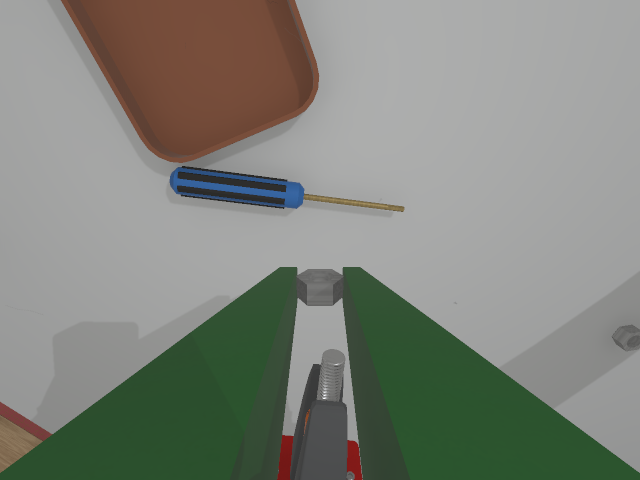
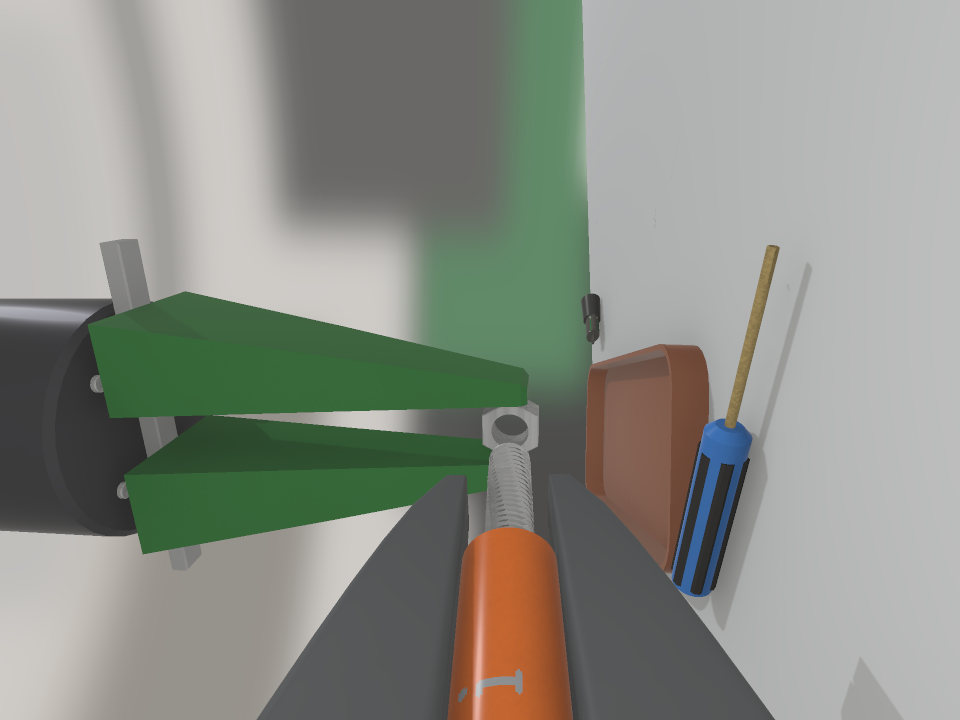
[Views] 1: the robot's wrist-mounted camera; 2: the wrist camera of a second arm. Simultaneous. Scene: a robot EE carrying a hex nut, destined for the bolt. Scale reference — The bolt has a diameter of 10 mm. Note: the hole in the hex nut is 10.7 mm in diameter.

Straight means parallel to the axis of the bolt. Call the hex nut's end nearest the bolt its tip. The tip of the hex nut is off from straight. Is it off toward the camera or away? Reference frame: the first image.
toward
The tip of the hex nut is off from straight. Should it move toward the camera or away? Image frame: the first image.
away
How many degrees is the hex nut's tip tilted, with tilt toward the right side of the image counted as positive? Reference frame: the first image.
6°
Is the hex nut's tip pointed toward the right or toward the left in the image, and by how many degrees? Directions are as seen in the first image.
Toward the right, 6°
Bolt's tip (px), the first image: (333, 356)
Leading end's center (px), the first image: (320, 296)
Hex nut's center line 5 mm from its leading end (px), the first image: (320, 284)
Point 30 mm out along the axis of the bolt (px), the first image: (342, 292)
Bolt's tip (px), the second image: (509, 459)
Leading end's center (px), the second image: (509, 431)
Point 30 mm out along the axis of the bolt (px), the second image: (509, 400)
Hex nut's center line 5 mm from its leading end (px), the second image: (511, 424)
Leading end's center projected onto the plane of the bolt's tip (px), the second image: (510, 489)
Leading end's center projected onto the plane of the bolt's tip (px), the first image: (313, 354)
